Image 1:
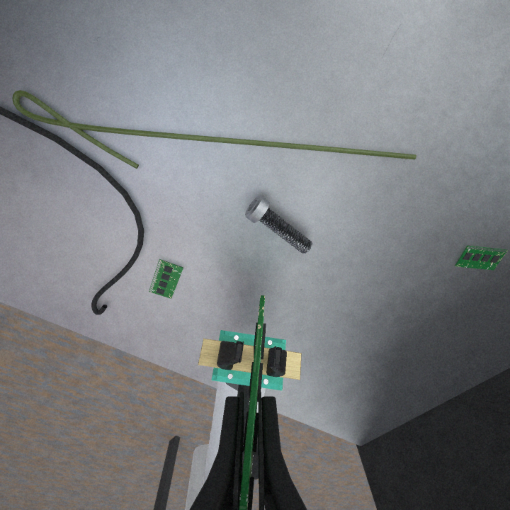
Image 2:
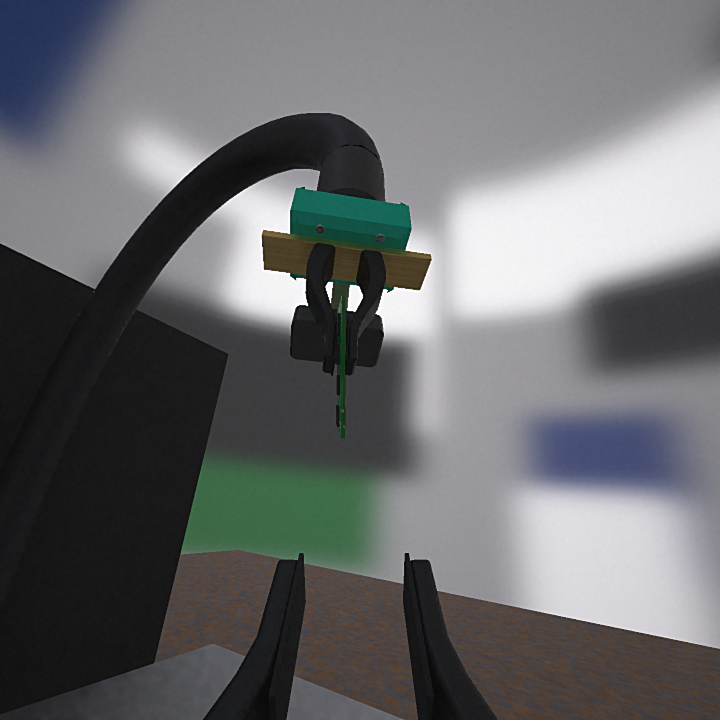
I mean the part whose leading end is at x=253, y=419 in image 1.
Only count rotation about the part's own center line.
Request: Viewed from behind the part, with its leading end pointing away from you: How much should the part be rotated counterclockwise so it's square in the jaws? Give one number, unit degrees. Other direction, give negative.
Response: +6

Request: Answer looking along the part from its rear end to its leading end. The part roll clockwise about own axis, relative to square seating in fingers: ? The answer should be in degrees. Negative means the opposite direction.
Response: +6
